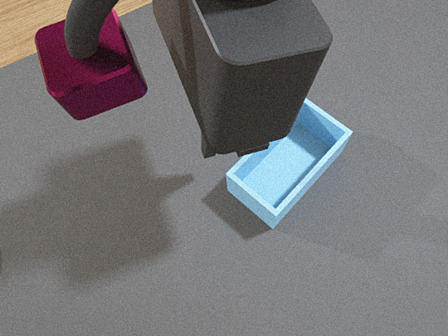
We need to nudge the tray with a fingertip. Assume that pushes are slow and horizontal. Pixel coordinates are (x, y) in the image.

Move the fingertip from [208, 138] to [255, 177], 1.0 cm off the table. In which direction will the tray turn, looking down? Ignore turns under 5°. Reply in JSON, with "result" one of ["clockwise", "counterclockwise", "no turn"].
{"result": "counterclockwise"}
